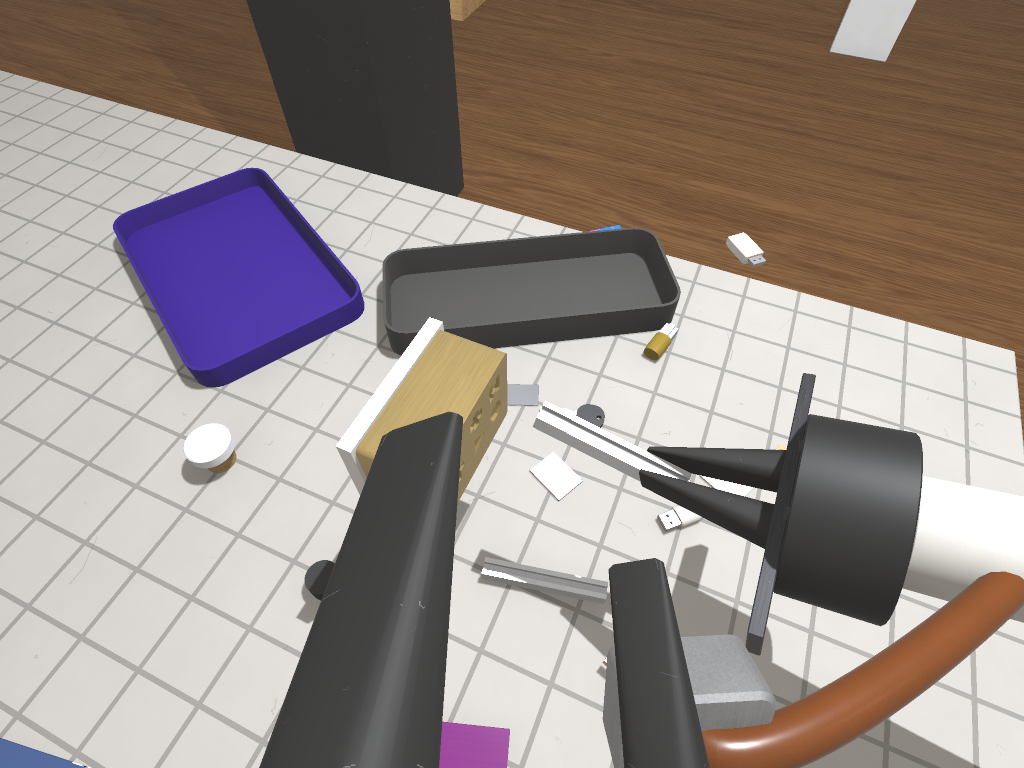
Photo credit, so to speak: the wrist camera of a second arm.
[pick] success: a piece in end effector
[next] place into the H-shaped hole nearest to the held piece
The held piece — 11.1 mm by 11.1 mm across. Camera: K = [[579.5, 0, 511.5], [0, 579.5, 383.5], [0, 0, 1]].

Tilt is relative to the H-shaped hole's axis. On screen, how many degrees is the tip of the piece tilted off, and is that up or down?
6°, up
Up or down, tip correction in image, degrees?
Down 6°
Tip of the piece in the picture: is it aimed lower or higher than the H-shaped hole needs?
higher
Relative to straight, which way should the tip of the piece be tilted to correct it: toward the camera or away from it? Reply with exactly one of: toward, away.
away
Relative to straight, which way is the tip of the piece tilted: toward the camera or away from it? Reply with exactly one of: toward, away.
toward
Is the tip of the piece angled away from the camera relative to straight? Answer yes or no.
no
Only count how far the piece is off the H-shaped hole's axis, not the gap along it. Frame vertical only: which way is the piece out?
Toward the bottom
